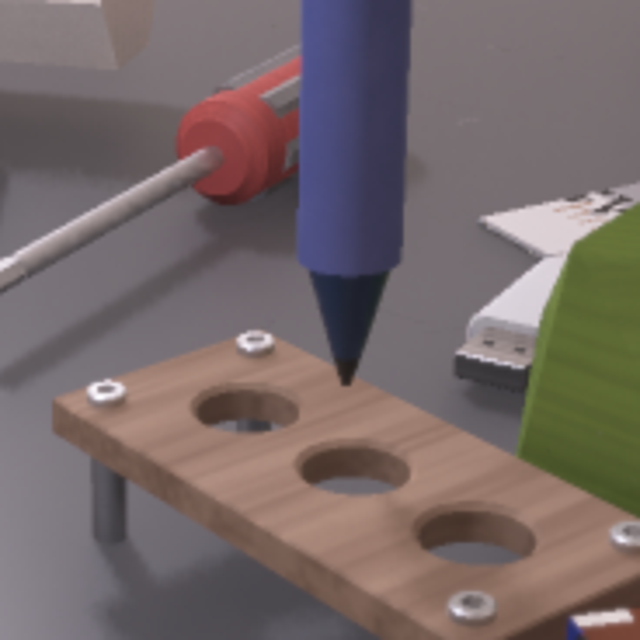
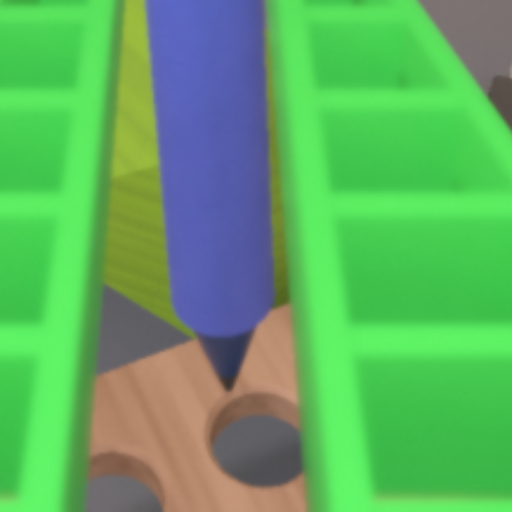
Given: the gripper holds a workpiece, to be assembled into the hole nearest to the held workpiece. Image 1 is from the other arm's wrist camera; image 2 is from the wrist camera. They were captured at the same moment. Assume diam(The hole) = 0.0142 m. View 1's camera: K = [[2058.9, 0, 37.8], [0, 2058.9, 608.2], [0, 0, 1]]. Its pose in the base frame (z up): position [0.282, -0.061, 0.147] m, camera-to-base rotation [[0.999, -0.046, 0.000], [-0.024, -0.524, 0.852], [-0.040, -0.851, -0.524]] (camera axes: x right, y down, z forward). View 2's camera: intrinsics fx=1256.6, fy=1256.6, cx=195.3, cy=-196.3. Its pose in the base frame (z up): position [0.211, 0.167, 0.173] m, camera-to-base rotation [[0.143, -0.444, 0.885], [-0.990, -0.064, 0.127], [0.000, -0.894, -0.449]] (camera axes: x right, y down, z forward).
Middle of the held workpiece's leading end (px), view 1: (346, 384)
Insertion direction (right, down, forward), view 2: [0.00, 0.89, 0.45]
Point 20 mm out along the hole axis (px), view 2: (266, 328)
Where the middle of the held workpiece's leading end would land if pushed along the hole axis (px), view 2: (227, 435)
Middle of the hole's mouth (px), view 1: (355, 465)

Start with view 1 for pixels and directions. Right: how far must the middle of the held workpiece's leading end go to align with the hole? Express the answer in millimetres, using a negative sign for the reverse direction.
1.7

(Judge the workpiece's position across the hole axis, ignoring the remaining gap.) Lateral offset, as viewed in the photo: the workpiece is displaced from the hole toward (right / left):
Left

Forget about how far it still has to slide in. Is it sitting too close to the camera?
No
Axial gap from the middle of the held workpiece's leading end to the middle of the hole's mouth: 9.4 mm
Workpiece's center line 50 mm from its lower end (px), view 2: (209, 83)

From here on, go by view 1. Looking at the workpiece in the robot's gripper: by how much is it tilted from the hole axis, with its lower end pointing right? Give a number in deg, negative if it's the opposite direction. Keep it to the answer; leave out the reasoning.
1

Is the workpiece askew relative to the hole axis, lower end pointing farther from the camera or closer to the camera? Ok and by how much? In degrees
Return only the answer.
Closer, 3 degrees

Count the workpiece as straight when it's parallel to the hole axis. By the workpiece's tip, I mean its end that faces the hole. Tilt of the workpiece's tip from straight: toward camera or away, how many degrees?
Toward, 3°
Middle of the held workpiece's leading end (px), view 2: (228, 387)
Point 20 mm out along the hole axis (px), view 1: (362, 322)
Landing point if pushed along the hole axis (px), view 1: (343, 449)
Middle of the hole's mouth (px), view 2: (263, 433)
